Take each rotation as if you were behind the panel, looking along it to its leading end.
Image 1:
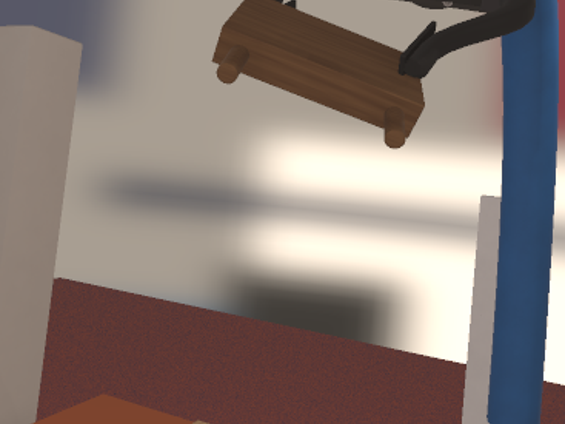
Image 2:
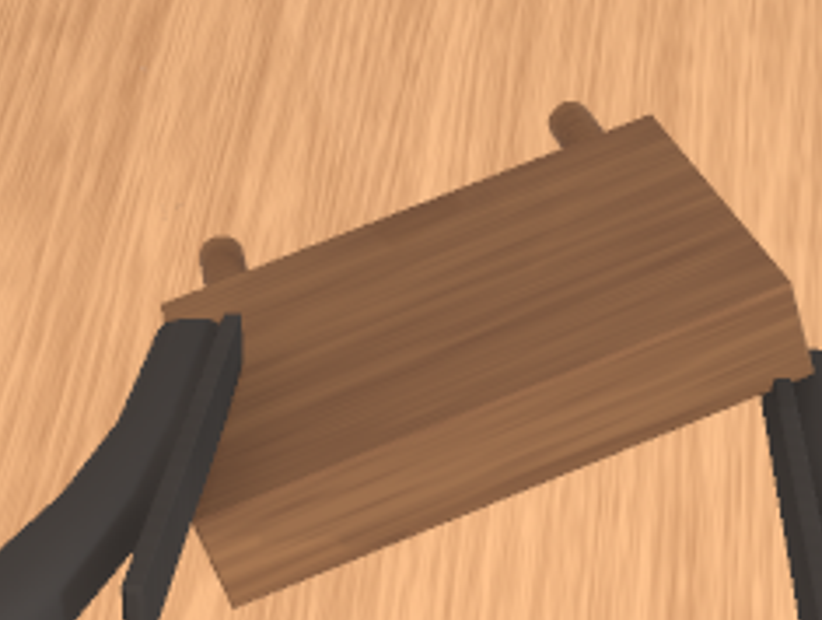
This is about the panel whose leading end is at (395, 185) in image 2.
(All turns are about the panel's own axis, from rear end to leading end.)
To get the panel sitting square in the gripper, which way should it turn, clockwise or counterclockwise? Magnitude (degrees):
18 degrees clockwise
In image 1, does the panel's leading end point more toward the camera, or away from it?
Toward
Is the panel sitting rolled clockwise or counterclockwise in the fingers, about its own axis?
Counterclockwise
